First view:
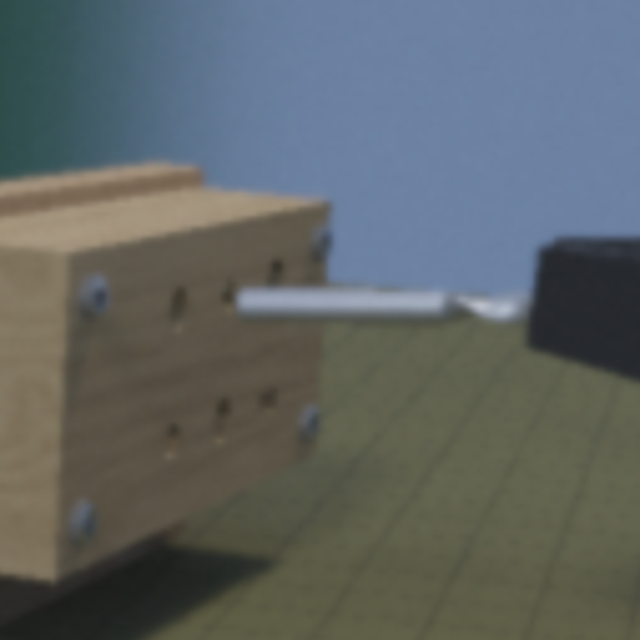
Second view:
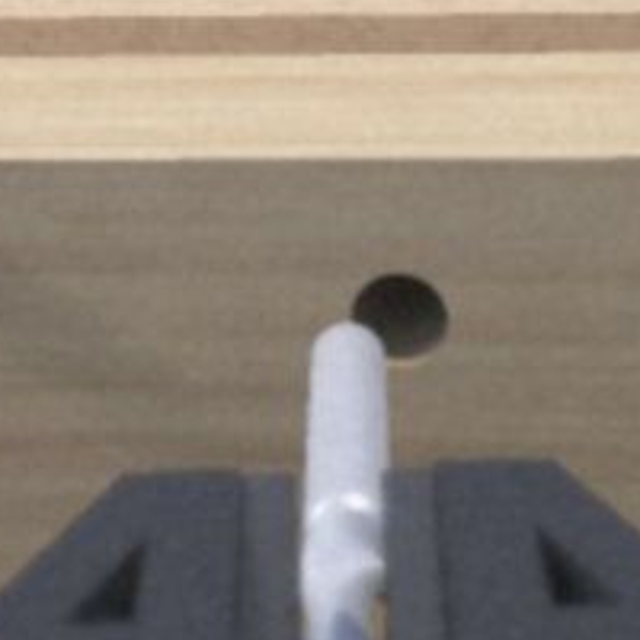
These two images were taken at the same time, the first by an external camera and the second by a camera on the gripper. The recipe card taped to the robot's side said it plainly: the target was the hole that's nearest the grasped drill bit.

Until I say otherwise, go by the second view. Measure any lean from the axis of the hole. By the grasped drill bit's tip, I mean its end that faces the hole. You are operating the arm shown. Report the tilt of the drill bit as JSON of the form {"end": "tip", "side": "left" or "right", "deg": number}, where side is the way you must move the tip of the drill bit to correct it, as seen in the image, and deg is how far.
{"end": "tip", "side": "right", "deg": 3}
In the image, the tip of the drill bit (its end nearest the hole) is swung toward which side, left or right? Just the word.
left
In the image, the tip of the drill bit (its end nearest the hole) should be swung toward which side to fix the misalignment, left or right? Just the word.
right
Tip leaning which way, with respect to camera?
Away from the camera.
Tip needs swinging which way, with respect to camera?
Toward the camera.
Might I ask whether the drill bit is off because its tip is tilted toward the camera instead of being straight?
No
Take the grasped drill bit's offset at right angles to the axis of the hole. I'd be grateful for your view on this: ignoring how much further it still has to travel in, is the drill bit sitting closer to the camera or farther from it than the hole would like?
closer
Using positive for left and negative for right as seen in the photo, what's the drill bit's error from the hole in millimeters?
+2 mm
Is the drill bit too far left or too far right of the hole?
left
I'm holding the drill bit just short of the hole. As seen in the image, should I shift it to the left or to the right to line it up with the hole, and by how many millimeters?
To the right, 2 mm
